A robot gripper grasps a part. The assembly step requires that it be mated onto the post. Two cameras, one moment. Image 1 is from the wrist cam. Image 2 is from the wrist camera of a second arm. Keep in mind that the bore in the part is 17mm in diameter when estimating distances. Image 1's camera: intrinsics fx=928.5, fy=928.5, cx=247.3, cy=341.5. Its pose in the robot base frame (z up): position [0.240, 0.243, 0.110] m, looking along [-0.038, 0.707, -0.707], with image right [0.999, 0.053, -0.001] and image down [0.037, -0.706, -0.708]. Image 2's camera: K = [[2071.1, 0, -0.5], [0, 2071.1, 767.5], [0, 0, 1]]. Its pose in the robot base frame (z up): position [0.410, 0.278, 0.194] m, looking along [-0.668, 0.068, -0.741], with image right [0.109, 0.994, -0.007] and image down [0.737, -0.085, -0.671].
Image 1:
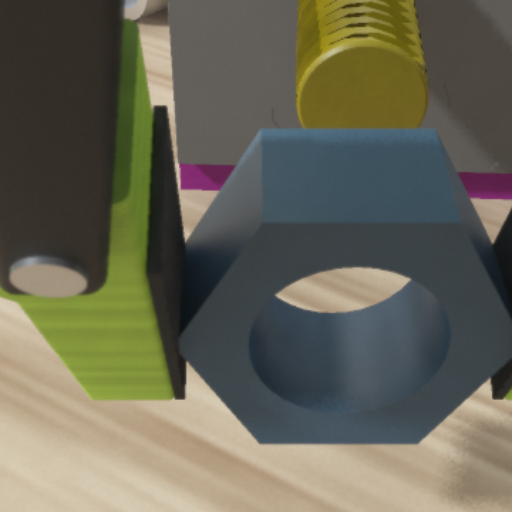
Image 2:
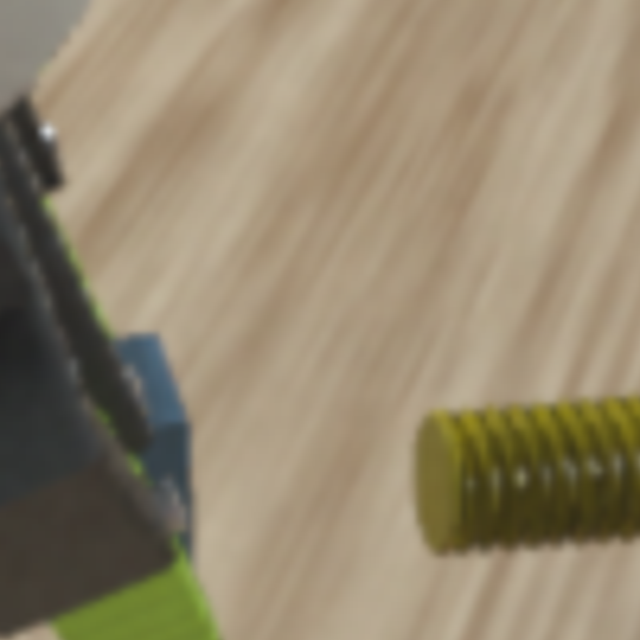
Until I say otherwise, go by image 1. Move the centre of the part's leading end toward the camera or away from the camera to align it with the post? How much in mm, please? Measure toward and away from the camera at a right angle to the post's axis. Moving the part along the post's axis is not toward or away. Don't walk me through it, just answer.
Away, 1.5 mm
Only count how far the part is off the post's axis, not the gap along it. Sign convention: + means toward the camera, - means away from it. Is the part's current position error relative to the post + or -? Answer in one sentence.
The error is +.
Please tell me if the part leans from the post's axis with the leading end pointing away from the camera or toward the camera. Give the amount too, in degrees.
Away, 1°
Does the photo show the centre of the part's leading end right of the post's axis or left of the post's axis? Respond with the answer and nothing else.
Left
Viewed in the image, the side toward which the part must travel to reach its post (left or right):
Right
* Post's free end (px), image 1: (362, 104)
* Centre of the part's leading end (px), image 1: (337, 246)
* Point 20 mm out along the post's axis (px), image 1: (369, 208)
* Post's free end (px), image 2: (431, 484)
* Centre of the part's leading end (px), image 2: (165, 475)
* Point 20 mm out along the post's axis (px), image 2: (242, 499)
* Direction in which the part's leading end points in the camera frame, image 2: [0.99, -0.11, 0.12]
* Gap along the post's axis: 27.6 mm
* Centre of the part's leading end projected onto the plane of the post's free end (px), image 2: (424, 455)
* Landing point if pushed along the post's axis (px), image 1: (333, 95)
